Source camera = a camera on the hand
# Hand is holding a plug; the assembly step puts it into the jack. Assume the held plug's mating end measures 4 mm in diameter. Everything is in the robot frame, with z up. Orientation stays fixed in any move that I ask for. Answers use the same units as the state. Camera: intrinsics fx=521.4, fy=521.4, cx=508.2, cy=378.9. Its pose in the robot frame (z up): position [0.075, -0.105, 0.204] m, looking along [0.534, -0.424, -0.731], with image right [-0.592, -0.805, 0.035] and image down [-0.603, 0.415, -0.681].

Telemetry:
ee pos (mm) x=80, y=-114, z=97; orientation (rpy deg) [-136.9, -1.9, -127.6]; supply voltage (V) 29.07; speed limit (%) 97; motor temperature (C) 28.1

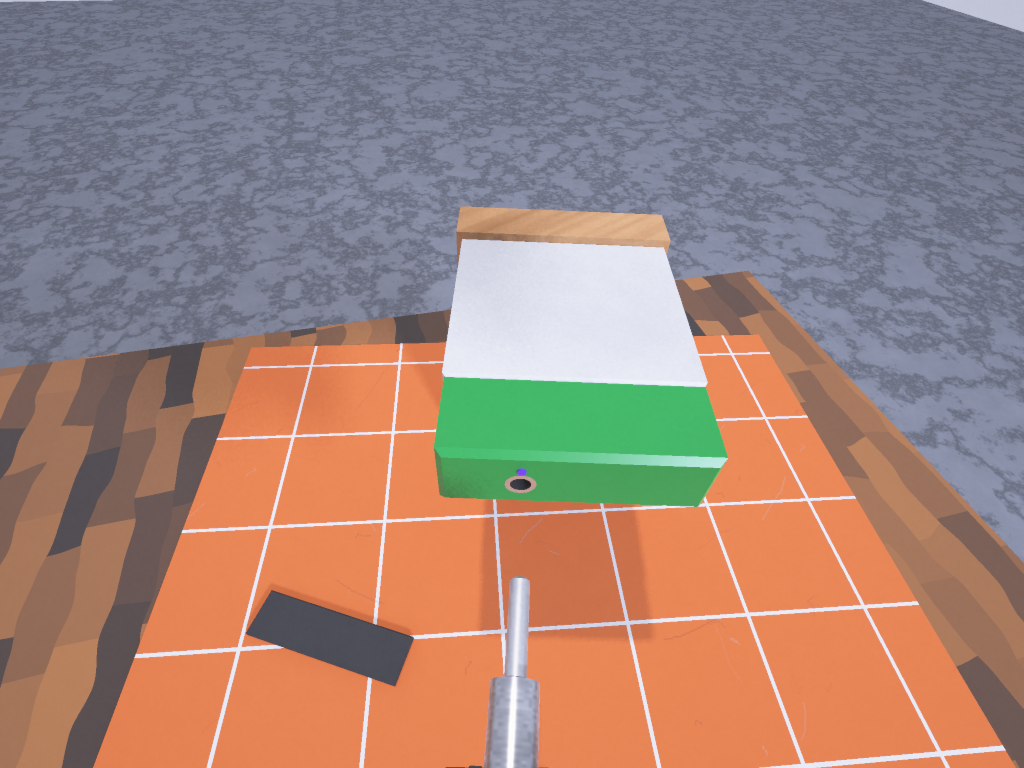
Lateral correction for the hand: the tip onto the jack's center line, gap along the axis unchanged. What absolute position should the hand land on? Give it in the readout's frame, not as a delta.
x=80, y=-114, z=101
